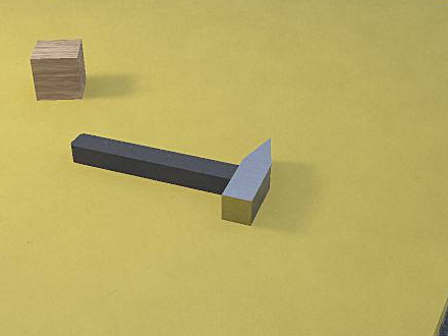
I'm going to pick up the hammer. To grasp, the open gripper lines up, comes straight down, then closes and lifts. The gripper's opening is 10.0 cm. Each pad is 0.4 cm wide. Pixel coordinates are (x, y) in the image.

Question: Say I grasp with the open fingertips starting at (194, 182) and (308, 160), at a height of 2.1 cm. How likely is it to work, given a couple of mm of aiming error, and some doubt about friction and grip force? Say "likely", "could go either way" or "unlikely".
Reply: could go either way
